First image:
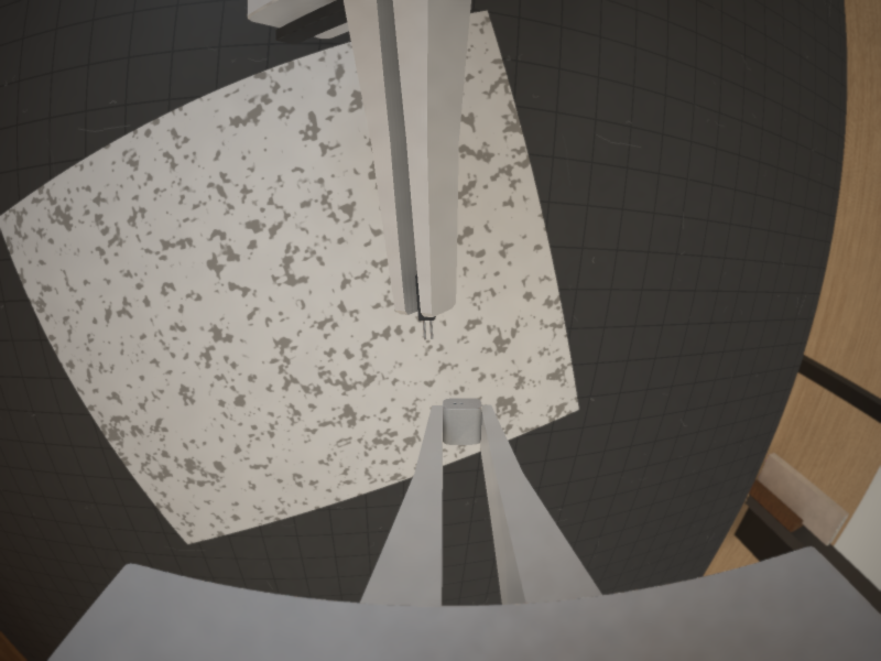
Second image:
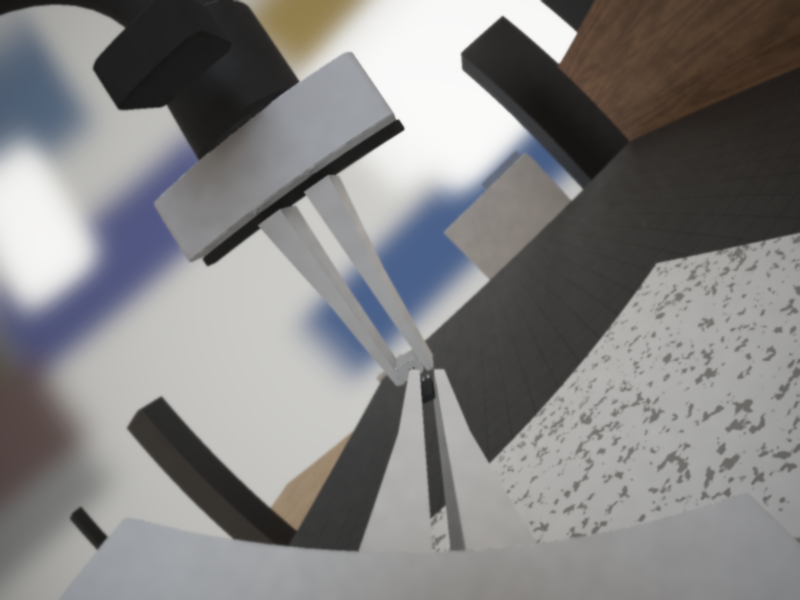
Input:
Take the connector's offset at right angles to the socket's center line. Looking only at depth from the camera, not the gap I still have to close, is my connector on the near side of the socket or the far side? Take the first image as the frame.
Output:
It's on the near side.
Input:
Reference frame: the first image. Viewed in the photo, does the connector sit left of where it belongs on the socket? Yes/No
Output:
Yes
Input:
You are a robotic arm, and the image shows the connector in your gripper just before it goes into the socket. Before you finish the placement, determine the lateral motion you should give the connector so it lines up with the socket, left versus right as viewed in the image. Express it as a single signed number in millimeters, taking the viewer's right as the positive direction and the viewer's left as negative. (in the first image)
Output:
+11.2 mm
